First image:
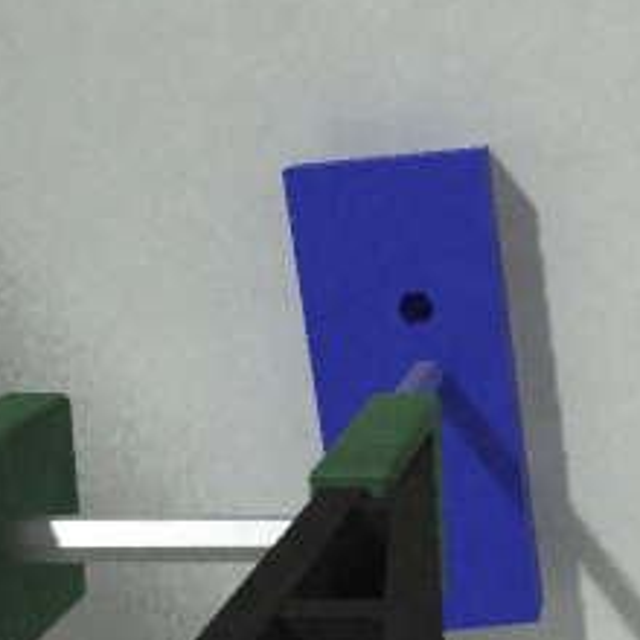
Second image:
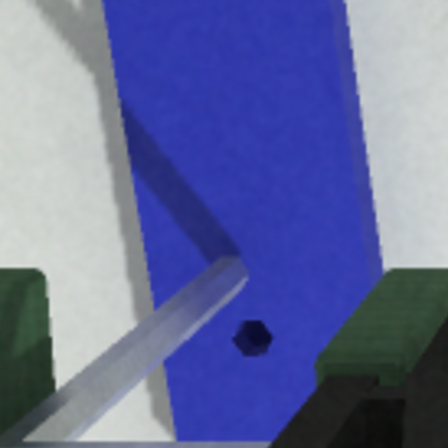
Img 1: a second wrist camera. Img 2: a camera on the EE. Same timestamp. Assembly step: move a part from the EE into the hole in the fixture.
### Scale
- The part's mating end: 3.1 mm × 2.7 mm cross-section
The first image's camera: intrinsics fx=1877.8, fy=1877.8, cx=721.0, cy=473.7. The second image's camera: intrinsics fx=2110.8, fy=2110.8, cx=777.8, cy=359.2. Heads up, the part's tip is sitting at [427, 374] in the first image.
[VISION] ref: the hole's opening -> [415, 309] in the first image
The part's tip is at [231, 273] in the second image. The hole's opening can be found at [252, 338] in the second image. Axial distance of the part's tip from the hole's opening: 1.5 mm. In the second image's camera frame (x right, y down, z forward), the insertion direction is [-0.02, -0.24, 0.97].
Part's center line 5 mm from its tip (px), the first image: [420, 385]
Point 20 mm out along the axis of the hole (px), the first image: [381, 347]
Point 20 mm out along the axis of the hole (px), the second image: [191, 401]
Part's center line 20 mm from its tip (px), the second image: [166, 328]
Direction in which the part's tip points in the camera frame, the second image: [-0.02, -0.24, 0.97]
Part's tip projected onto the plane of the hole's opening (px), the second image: [235, 269]
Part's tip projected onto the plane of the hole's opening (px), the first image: [429, 371]
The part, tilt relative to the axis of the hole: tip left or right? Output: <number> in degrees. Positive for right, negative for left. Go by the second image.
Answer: 0.0
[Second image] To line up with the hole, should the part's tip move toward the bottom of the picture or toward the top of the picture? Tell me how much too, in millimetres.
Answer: 5.8 mm down
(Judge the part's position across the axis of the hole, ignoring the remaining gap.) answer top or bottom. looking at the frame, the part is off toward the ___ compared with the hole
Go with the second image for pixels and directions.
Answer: top
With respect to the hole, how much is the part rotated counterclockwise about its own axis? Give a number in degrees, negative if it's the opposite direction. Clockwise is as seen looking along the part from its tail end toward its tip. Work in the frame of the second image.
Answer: -5.6
